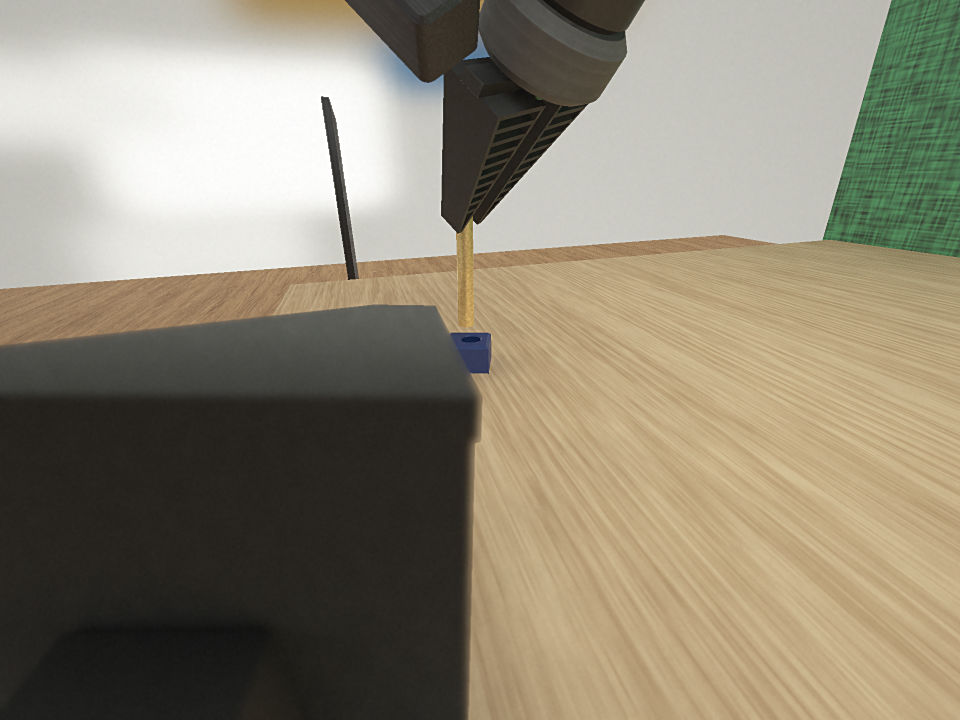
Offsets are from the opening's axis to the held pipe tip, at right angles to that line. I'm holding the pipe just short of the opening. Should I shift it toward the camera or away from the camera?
I should shift it away from the camera.
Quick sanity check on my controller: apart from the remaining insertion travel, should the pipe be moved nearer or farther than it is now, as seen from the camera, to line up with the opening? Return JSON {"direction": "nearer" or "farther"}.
{"direction": "farther"}
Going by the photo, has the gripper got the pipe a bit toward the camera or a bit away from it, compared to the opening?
A bit toward the camera, 3 mm.
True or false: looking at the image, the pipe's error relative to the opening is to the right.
False
